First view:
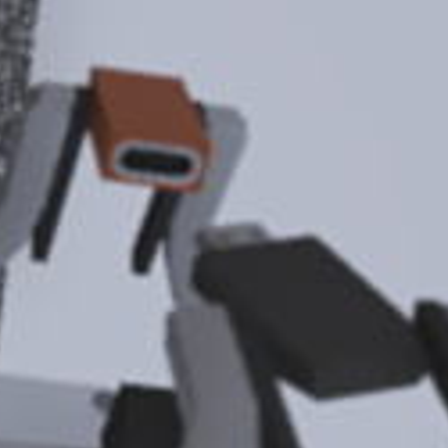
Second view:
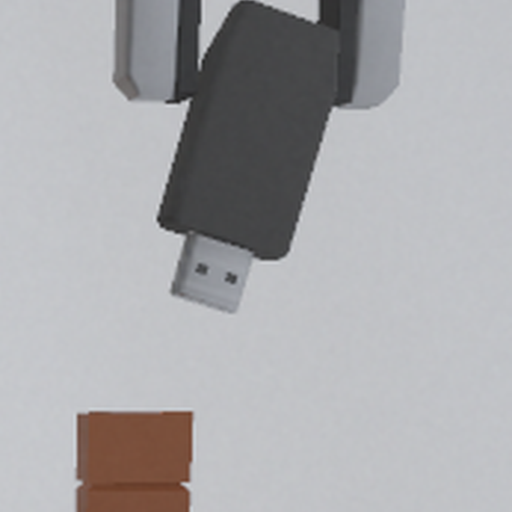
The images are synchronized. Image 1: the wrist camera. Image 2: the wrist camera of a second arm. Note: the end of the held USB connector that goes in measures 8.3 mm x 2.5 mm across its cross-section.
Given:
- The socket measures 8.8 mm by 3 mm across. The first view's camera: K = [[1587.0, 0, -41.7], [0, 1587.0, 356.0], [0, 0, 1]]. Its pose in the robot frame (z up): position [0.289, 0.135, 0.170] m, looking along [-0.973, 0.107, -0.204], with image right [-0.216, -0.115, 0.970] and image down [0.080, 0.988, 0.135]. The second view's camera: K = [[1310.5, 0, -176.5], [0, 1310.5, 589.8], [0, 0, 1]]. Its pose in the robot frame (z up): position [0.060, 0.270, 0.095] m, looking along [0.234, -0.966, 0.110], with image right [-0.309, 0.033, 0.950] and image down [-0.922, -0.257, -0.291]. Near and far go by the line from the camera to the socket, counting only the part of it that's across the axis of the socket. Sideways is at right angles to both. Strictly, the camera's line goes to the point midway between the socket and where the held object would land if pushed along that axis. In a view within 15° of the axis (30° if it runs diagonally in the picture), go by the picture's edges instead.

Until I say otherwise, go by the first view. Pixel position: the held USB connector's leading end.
[226, 233]
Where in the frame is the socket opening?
[156, 162]
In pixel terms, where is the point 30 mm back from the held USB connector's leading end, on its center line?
[361, 367]
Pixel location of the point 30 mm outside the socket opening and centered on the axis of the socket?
[197, 278]
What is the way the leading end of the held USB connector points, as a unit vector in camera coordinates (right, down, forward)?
[-0.29, -0.48, 0.83]
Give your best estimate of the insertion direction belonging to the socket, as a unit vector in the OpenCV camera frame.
[-0.03, -0.49, 0.87]
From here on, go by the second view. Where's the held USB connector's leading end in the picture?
[202, 303]
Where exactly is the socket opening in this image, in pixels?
[134, 412]
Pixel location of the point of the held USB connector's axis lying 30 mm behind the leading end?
[281, 35]
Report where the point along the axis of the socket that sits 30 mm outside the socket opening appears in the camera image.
[142, 142]
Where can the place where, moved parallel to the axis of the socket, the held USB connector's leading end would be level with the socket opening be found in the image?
[199, 411]
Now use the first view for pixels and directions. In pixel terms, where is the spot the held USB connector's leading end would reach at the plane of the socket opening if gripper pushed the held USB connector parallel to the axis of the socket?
[208, 190]
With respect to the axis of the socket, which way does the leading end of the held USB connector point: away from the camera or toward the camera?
Toward
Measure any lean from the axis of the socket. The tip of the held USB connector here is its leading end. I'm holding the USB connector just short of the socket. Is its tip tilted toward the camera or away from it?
Toward the camera.
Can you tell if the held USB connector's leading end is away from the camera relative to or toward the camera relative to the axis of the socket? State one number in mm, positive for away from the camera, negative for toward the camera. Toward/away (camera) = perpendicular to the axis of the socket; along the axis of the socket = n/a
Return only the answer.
5.7
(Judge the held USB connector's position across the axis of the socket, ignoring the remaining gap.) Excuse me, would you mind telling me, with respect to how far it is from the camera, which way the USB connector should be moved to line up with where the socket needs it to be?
Nearer the camera
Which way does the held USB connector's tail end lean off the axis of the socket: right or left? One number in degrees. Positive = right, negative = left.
13
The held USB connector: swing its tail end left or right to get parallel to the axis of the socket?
Left
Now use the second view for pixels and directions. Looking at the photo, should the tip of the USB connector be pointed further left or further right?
It should be pointed further right.
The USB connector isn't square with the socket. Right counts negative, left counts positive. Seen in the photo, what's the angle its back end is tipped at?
-14°
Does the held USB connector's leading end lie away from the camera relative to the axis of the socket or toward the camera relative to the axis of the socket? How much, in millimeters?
Toward, 0.6 mm
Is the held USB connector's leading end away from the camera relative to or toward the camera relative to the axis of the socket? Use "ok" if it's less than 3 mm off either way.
ok
